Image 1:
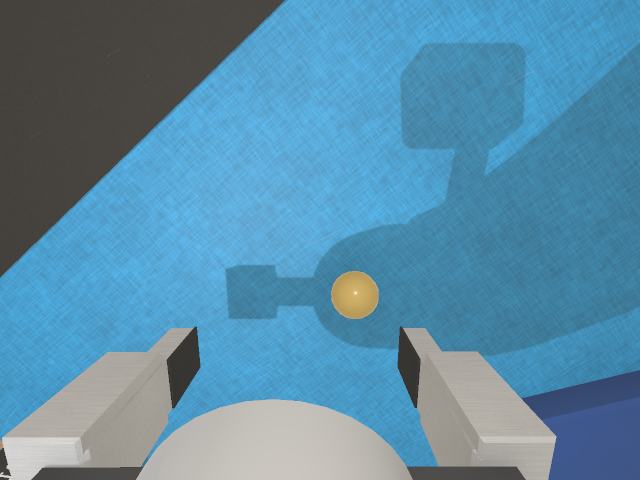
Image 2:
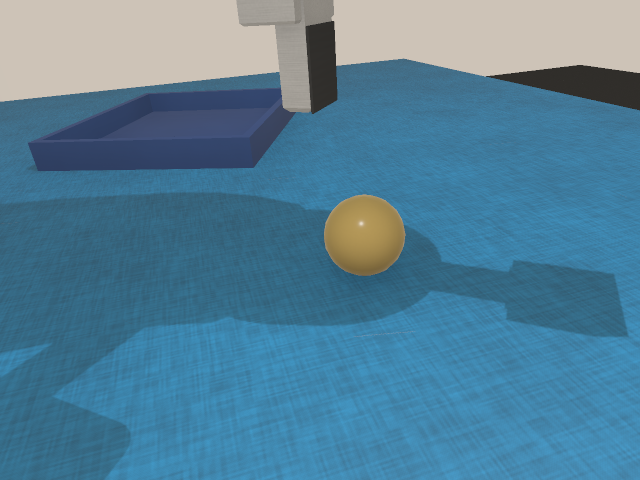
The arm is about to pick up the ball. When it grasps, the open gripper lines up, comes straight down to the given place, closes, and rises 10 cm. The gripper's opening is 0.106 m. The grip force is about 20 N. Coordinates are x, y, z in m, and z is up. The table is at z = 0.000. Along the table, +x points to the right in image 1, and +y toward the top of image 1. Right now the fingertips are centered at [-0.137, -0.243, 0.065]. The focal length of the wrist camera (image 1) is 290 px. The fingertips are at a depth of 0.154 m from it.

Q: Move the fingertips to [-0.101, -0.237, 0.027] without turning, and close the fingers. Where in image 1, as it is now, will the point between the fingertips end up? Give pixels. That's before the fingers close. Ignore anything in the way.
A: [356, 305]

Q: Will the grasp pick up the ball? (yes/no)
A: no
